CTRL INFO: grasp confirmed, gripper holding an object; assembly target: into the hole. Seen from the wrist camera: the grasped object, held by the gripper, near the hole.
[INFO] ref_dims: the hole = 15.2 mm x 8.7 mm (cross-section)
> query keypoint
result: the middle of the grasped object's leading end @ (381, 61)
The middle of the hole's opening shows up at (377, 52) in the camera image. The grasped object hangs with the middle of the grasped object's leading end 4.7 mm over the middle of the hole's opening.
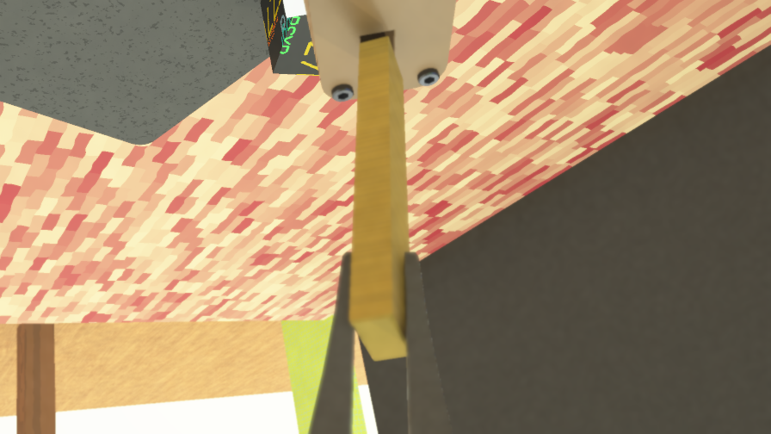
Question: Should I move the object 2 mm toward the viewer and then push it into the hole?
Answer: No. That move goes the wrong way. Tilt the object's back end 8 degrees to the right and 20 degrees away from the viewer, pivoting on its tip. Twist it 14 degrees clockwise, as seen from its back end. Move the object 2 mm away from the viewer. Then guide it straight in.
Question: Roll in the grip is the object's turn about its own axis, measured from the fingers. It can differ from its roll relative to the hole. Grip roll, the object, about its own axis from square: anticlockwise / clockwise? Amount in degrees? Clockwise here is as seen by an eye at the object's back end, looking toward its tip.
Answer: 17 degrees anticlockwise
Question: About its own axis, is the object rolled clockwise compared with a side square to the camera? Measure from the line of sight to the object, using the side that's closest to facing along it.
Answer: no
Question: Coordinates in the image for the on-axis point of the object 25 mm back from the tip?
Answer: (381, 124)
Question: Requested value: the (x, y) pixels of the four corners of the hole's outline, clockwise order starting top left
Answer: (360, 36), (394, 30), (393, 66), (362, 72)
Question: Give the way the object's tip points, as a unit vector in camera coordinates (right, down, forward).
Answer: [0.00, -0.74, 0.67]
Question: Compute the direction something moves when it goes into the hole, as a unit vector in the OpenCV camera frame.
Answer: [-0.21, -0.90, 0.39]
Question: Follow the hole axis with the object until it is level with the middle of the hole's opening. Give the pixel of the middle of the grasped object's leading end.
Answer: (378, 46)
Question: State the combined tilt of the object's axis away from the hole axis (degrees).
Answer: 22
